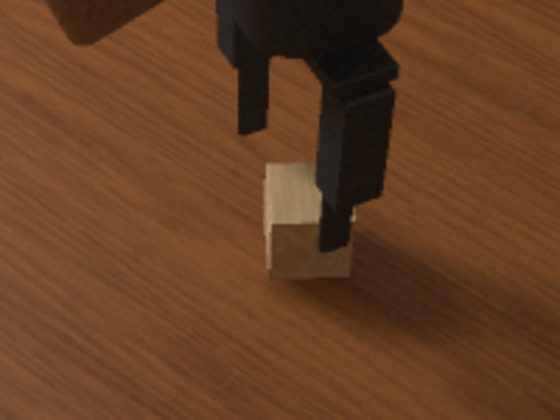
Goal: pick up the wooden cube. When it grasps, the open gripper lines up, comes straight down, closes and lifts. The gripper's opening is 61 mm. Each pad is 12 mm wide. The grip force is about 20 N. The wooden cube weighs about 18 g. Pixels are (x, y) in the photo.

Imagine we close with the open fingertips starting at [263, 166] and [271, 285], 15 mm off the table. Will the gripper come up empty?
No
